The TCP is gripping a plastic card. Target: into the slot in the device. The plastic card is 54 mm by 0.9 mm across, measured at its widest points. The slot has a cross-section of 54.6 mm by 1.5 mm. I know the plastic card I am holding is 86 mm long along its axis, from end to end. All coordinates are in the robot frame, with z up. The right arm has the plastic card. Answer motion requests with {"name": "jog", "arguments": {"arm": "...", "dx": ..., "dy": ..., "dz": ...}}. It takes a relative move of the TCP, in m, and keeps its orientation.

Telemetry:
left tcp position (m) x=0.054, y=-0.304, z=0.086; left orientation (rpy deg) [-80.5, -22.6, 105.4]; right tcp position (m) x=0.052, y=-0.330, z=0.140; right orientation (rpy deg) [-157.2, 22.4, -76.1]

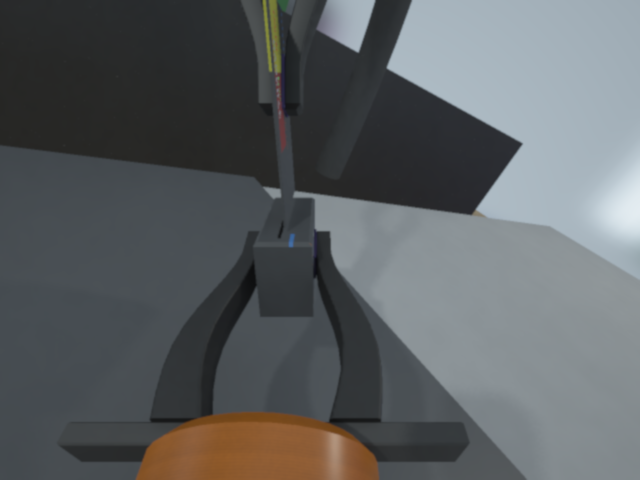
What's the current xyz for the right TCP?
x=0.052, y=-0.330, z=0.140
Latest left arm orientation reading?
[-80.5, -22.6, 105.4]
